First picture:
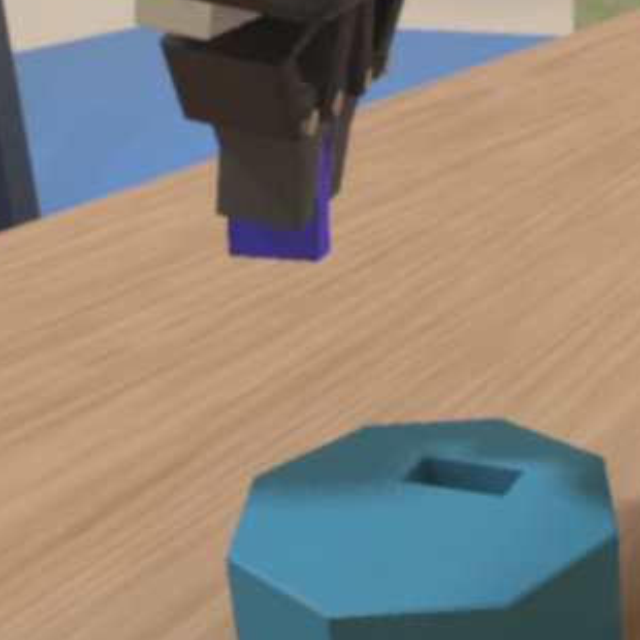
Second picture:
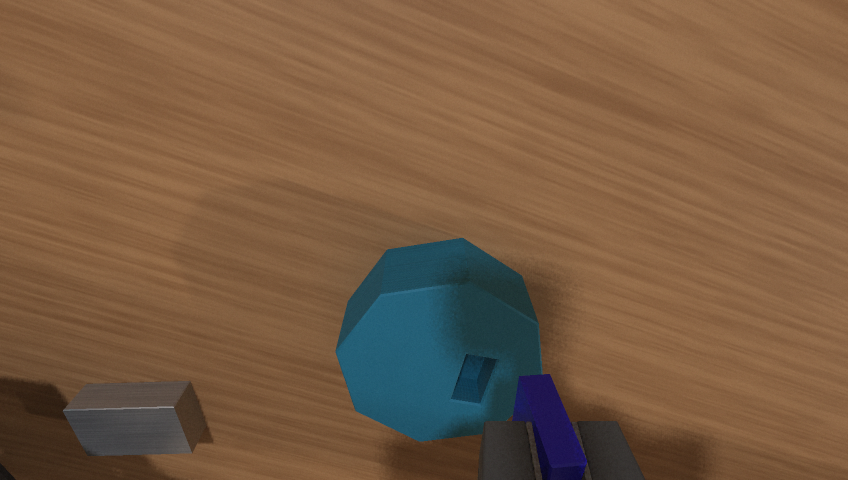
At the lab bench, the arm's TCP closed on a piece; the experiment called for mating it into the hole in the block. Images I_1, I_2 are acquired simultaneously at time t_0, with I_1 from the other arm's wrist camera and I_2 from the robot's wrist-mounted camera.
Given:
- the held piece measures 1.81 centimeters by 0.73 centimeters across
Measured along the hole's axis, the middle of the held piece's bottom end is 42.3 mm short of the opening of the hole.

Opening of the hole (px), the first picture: x=462, y=473
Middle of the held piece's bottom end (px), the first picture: x=279, y=255
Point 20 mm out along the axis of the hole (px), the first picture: x=455, y=379
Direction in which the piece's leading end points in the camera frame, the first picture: [-0.03, 0.97, 0.23]
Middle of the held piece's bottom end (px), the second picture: x=529, y=400
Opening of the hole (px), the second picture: x=473, y=380
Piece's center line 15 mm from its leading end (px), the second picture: x=549, y=456
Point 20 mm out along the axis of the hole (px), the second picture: x=479, y=426
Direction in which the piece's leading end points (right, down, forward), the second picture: [-0.10, -0.52, 0.85]
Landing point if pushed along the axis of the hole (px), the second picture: x=502, y=299
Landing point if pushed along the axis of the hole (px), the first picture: x=301, y=450

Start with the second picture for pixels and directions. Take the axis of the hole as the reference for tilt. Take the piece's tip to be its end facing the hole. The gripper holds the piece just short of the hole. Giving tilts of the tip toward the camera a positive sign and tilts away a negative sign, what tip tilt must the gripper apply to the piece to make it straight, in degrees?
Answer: -5°

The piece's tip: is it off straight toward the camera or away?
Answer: Toward, by 5°.

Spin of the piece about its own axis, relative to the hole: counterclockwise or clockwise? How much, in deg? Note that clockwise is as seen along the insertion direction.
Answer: 13° counterclockwise

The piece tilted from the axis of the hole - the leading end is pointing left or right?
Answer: Left

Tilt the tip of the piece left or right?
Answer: Right

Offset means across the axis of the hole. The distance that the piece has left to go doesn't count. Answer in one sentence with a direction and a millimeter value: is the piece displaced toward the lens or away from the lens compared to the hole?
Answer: It is displaced 32.8 mm toward the lens.

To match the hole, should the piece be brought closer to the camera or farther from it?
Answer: Farther

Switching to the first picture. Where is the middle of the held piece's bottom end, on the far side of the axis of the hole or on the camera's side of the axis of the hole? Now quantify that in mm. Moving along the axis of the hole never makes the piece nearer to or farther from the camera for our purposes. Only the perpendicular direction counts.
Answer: 17.6 mm to the far side

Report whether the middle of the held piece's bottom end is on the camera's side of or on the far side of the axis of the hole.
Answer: Far side
